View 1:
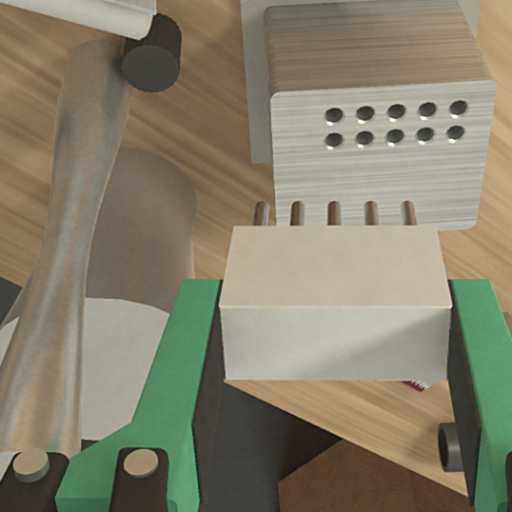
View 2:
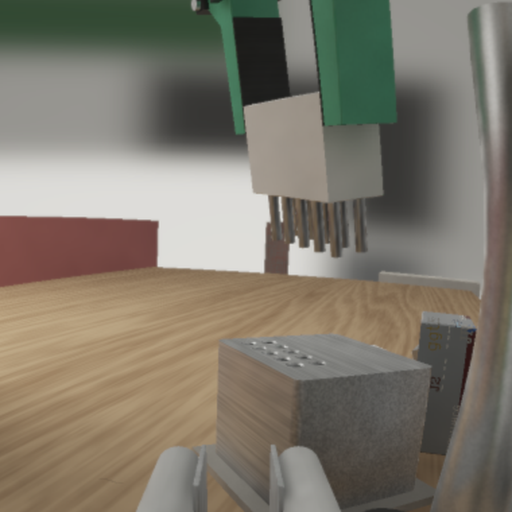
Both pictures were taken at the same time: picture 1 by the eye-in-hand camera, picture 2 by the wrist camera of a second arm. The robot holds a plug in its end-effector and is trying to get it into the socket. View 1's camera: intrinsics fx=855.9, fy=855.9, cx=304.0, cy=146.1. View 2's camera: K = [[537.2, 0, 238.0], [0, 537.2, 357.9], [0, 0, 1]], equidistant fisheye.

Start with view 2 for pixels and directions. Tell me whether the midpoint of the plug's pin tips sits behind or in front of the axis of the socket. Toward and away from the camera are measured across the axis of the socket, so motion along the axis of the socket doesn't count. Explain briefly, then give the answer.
View 2: leading end at (316,244), socket at (280,352)
View 1: leading end at (334,222), socket at (395,125)
Let g be the gap along the axis, d the offset away from view 2's camera, and s the offset to the right in view 2
s ≈ 9.0 mm
In view 2 it looks 31.1 mm out along the axis: 0.98 g + 0.22 d - 0.01 s = 31.1
In view 1 it looks -18.7 mm across the axis (right is positive): 0.7 d - 0.72 s = -18.7
Solving: g = 35.7 mm, d = -17.5 mm
Answer: In front
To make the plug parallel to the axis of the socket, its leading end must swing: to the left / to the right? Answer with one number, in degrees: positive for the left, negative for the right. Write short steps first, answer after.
Leading end at (316,244)
30 mm back along its center line: (307,139)
If it were straight, that would be at (320,141)
The difference has a component of 13.2 px to the left
At about 3.59 px/mm, that's 13.2 / 3.59 = 3.7 mm
Its tail end leans asin(3.7 / 30) = 7° that way, so its leading end points to the right
Answer: 7
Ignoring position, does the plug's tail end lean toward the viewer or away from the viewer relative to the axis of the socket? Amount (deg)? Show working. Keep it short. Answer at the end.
If it were straight, the plug would be seen about 89° from end-on
It's seen about 78° from end-on
Its tail end leans 89 - 78 = 11° toward the viewer, so its leading end points away from the viewer
Answer: 11° toward
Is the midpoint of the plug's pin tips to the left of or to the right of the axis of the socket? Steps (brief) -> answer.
Leading end at (316,244), socket at (280,352)
Gap along the axis ≈ 35.8 mm
Pushed straight in, it lands at (309,367)
Its miss has a component of 28.8 px to the right
Scale that way ≈ 3.21 px/mm
Offset = 28.8 / 3.21 = 9.0 mm
Answer: Right
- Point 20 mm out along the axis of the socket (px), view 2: (284,291)
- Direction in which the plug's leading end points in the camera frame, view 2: [0.11, 0.91, 0.40]
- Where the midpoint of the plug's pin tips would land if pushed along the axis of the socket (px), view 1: (319,125)
